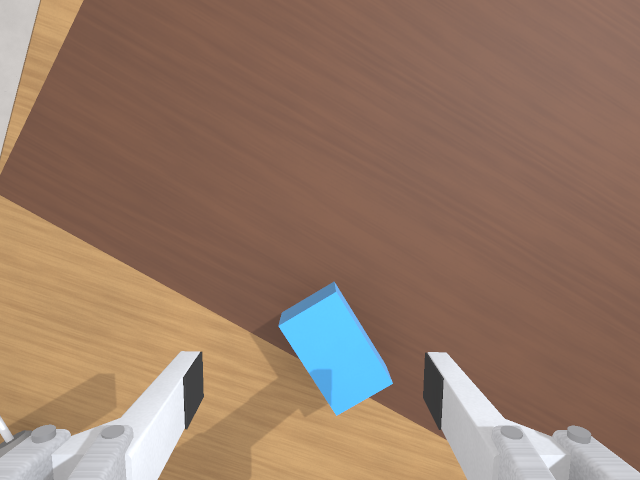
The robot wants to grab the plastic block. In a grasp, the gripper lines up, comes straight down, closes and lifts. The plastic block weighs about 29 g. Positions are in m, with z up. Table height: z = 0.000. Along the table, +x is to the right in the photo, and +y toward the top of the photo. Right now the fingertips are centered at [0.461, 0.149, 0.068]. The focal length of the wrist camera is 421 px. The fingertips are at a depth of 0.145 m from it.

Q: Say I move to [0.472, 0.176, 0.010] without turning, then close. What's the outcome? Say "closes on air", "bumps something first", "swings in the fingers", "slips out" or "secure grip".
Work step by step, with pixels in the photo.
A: Open fingertips: [255, 264] and [416, 265]
Their height above the table: 0.010 m
Way in: clear.
Between the pads: nothing. They close 0.002 m to the side of it.
Answer: closes on air
